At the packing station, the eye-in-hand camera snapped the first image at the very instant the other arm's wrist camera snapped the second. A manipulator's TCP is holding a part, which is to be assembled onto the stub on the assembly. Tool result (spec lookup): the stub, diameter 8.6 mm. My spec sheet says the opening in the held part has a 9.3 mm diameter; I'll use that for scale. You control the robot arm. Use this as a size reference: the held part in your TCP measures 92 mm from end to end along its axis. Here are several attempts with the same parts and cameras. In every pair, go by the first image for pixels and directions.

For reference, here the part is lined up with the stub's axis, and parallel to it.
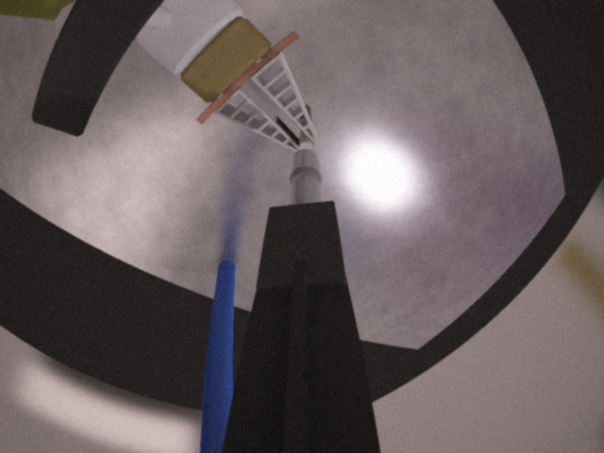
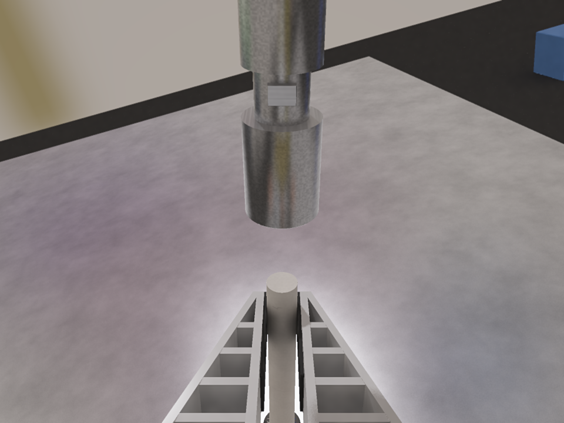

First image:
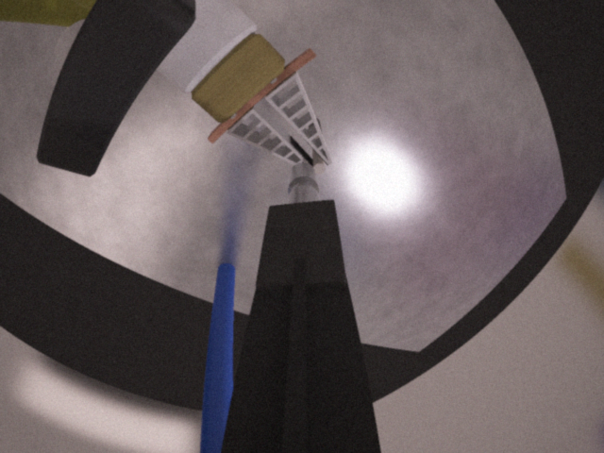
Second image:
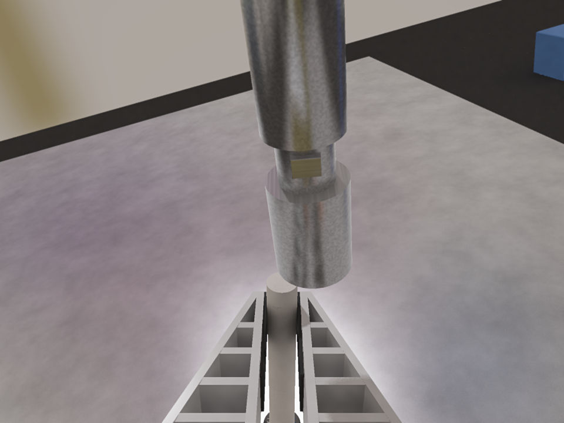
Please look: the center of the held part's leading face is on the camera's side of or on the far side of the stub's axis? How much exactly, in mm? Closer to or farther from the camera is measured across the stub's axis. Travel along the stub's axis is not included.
camera's side, 3.3 mm
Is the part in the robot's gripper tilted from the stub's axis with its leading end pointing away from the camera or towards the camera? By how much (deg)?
away, 7 degrees
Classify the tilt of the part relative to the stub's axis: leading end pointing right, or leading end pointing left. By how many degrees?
left, 2 degrees

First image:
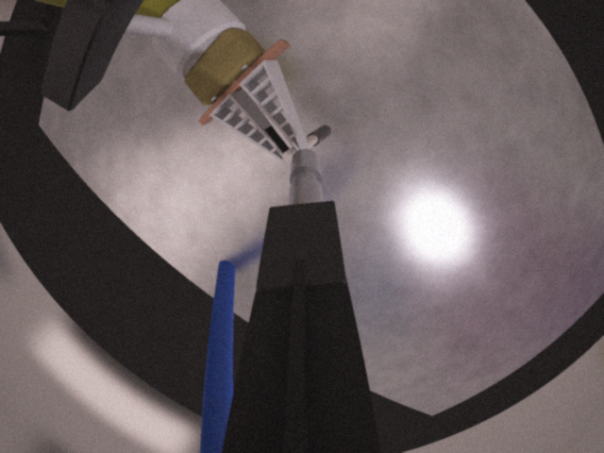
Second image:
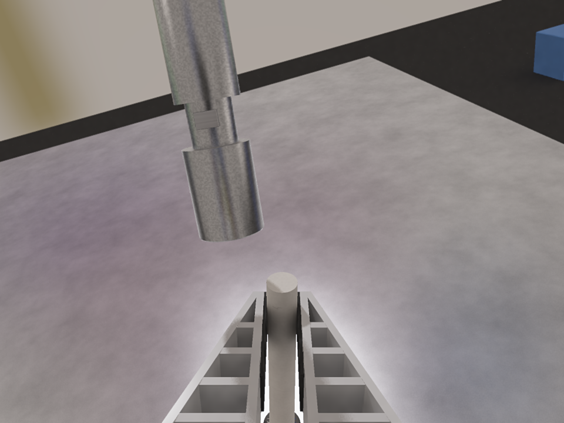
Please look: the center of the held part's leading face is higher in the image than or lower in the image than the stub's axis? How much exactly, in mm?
higher, 1.6 mm
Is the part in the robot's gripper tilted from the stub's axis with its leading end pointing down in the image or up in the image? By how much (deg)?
up, 9 degrees
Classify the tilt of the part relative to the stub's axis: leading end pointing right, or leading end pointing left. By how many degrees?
left, 18 degrees

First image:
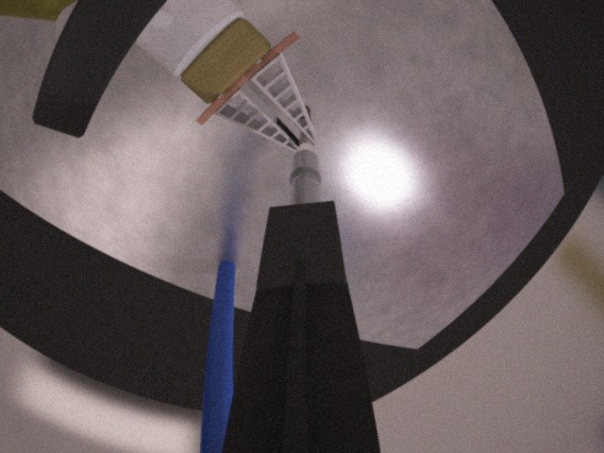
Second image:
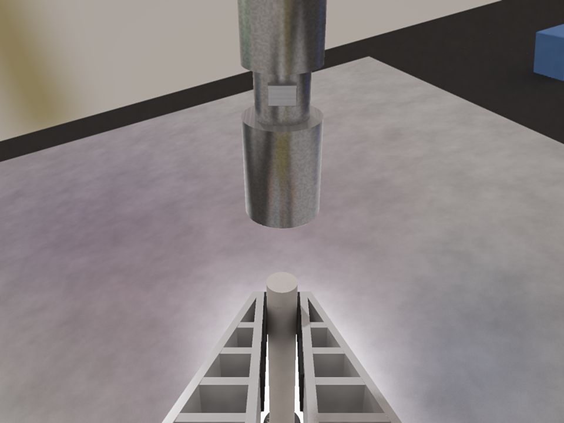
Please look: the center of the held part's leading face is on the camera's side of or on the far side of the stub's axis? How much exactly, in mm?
camera's side, 0.1 mm
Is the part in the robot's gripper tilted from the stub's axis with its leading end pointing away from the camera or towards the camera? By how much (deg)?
0 degrees
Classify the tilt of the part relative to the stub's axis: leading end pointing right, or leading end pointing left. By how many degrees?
0 degrees

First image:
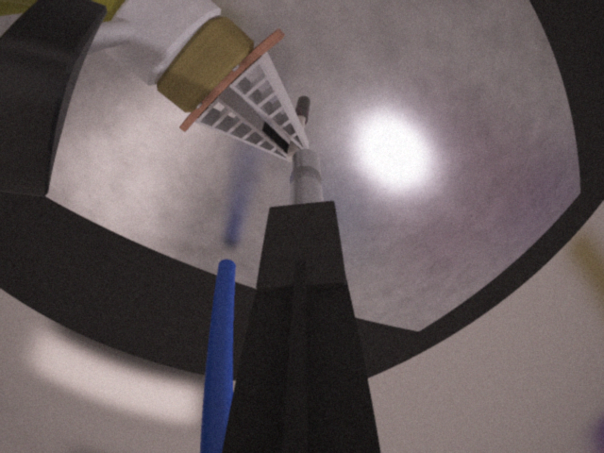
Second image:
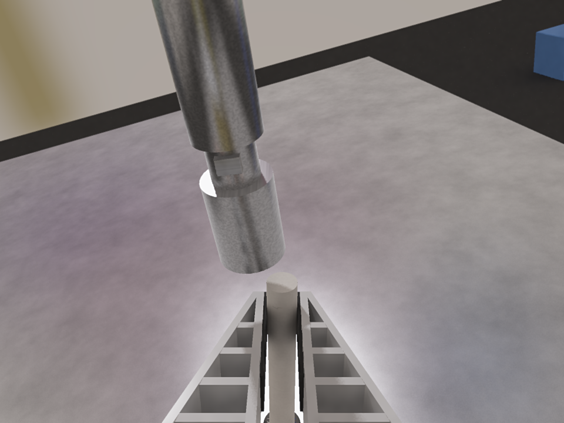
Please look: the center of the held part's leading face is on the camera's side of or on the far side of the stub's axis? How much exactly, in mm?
camera's side, 3.0 mm
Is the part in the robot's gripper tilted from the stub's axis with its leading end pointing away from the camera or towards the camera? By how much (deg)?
away, 8 degrees
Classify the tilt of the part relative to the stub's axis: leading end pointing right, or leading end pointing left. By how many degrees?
left, 3 degrees

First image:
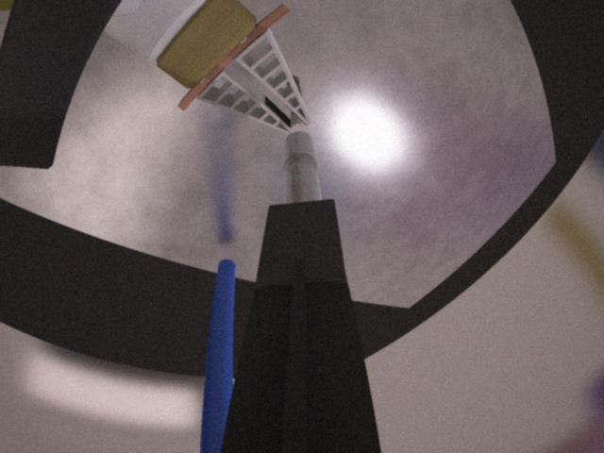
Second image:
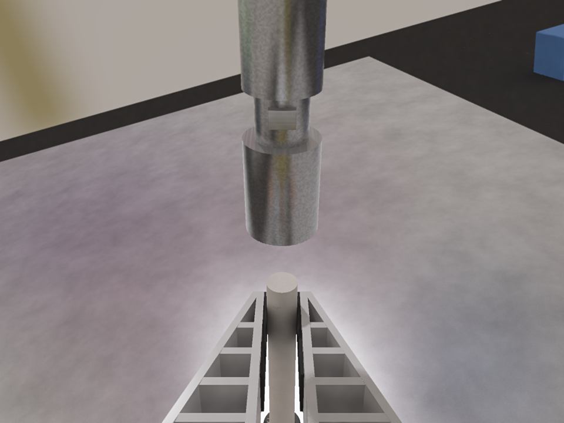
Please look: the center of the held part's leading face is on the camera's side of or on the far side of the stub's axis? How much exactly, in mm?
camera's side, 0.1 mm
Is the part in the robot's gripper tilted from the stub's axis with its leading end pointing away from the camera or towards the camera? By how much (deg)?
0 degrees
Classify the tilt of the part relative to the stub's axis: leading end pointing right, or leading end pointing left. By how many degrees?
0 degrees
